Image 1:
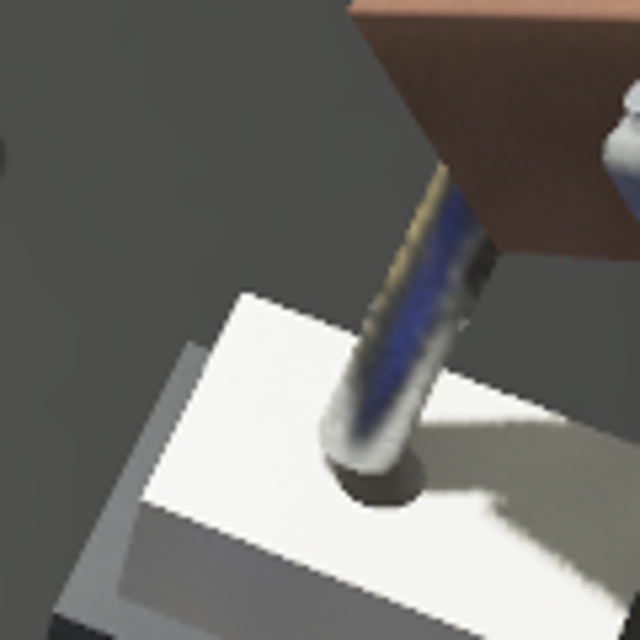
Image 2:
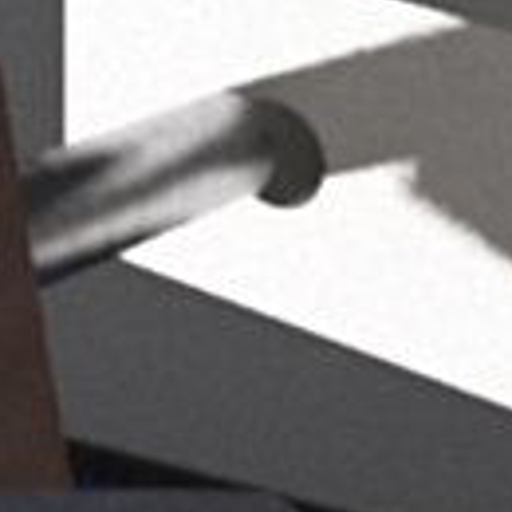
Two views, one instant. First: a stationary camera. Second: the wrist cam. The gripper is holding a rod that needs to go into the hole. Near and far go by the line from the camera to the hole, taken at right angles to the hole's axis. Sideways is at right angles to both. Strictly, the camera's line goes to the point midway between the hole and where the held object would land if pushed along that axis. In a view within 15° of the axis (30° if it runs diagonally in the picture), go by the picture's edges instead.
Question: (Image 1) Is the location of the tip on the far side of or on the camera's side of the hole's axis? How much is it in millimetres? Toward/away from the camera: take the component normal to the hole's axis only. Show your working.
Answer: Image 1: tip at (358, 441), hole at (379, 472)
Image 2: tip at (222, 148), hole at (273, 155)
Let g be the gap along the axis, d the offset away from image 1's camera, and s the offset to the right in image 1
s ≈ -2.1 mm
In image 1 it looks 1.7 mm out along the axis: 0.61 g + 0.8 d = 1.7
In image 2 it looks 2.0 mm out along the axis: 0.68 g - 0.47 d - 0.57 s = 2.0
Solving: g = 1.7 mm, d = 0.8 mm
Answer: 0.8 mm to the far side
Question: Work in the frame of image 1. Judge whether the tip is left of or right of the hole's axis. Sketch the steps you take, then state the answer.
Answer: Tip at (358, 441), hole at (379, 472)
Gap along the axis ≈ 1.8 mm
Pushed straight in, it lands at (353, 455)
Its miss has a component of 29.3 px left
Scale that way ≈ 14.26 px/mm
Offset = 29.3 / 14.26 = 2.1 mm
Answer: Left
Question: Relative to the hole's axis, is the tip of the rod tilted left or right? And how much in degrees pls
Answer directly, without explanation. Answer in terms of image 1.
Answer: 6 degrees left
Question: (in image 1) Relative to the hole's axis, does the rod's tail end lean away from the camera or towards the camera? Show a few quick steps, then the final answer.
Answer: Tip at (358, 441)
20 mm back along its center line: (453, 242)
If it were straight, that would be at (412, 273)
The difference has a component of 47.2 px away from the camera
At about 11.13 px/mm, that's 47.2 / 11.13 = 4.2 mm
Its tail end leans asin(4.2 / 20) = 12° that way, so its tip points towards the camera
Answer: Away
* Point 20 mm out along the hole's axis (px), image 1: (433, 306)
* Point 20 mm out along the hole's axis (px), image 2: (41, 309)
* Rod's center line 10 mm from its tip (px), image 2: (124, 187)
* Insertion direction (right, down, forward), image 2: [0.72, -0.45, 0.53]
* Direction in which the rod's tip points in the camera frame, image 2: [0.67, -0.28, 0.69]
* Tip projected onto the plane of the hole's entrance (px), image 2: (241, 135)
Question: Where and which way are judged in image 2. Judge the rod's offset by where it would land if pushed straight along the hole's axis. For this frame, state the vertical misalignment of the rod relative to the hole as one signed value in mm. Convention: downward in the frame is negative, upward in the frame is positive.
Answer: +1.9 mm
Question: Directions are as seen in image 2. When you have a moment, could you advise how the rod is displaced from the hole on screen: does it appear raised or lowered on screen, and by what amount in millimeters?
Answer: Raised, 1.9 mm
